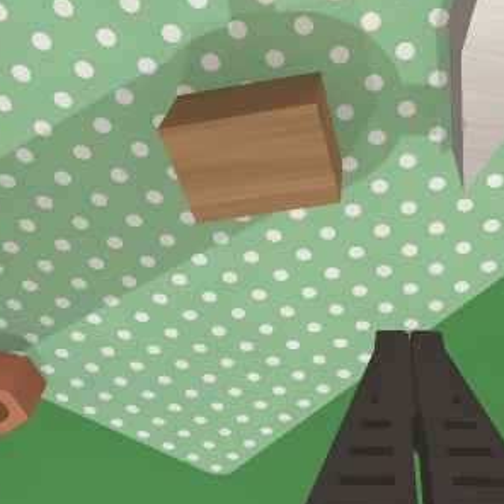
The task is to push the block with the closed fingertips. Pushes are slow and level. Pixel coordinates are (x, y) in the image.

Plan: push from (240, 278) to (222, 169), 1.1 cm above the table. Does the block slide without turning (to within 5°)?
No.
